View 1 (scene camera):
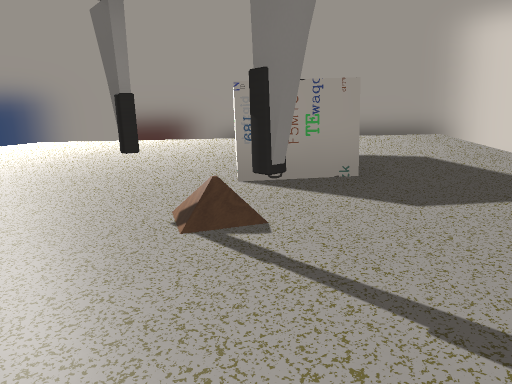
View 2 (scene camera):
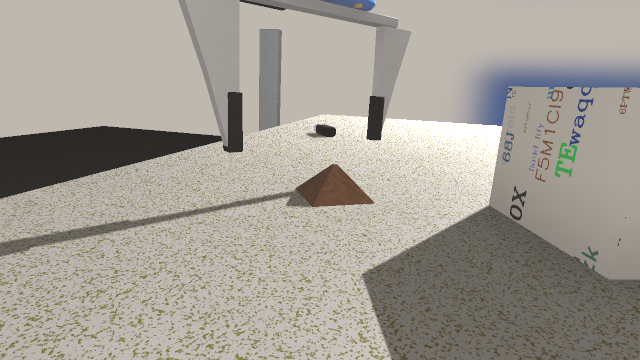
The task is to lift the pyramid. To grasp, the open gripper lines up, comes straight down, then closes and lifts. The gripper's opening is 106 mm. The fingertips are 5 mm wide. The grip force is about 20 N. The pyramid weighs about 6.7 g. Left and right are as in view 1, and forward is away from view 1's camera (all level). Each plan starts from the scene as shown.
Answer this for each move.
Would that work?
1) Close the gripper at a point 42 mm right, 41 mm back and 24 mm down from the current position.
No.
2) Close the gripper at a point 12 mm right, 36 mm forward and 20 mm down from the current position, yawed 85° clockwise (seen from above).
No.
